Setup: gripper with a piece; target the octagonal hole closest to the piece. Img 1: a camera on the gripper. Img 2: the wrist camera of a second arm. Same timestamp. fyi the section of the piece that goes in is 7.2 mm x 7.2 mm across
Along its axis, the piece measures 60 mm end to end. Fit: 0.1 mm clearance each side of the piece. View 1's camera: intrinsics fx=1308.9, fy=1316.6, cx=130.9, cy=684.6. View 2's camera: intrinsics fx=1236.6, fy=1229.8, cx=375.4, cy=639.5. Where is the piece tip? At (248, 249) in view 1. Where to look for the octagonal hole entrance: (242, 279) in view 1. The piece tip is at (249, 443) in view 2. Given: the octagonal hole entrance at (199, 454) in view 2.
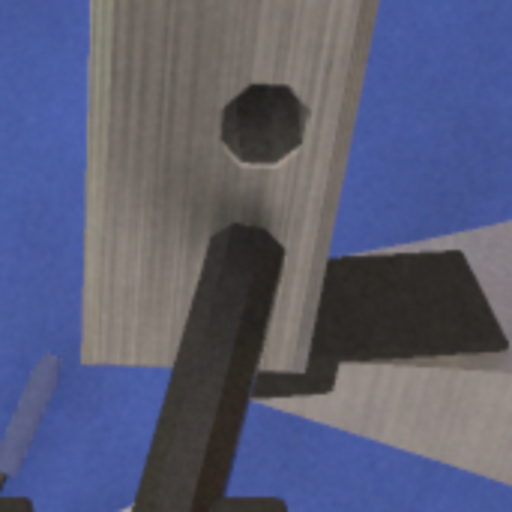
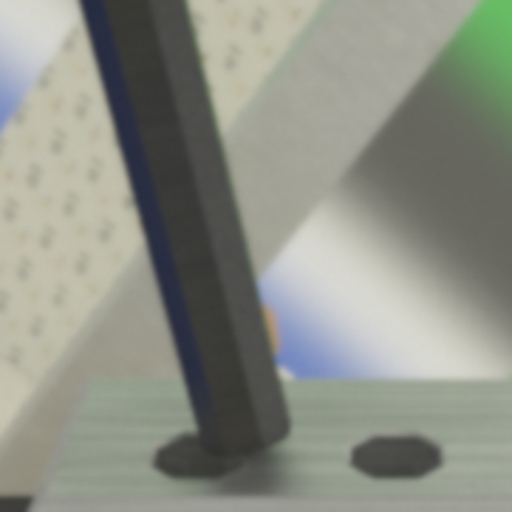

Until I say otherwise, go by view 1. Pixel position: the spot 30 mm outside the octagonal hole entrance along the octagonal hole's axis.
(260, 497)
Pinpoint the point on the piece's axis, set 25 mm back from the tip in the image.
(190, 461)
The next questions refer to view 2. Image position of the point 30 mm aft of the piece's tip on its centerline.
(144, 42)
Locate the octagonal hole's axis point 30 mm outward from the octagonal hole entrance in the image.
(159, 61)
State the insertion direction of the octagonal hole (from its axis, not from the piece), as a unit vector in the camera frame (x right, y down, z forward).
[0.00, 0.78, 0.62]
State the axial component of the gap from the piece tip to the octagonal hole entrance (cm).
0.11 cm
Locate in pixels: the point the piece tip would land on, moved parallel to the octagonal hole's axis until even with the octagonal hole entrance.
(250, 454)
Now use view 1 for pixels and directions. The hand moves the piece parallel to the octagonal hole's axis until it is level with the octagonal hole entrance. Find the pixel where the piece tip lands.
(248, 242)
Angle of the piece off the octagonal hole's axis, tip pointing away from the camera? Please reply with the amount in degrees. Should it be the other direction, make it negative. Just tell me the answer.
-9
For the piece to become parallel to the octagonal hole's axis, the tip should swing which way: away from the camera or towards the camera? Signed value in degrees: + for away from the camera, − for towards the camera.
9
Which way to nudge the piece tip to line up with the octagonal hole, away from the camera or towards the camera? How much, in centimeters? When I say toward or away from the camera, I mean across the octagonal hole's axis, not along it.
away, 0.41 cm
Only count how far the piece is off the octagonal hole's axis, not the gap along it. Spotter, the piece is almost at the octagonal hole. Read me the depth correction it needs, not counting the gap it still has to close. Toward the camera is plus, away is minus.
-4.1 mm
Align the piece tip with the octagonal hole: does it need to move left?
yes
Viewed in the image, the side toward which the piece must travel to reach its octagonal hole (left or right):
Left
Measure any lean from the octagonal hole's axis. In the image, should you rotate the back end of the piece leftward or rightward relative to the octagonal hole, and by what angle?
Rightward, 16°
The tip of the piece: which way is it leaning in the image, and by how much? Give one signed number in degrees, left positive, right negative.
-16°
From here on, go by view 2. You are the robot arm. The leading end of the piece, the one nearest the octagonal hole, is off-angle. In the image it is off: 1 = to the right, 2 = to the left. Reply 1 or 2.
1
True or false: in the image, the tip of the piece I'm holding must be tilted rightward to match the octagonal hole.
False
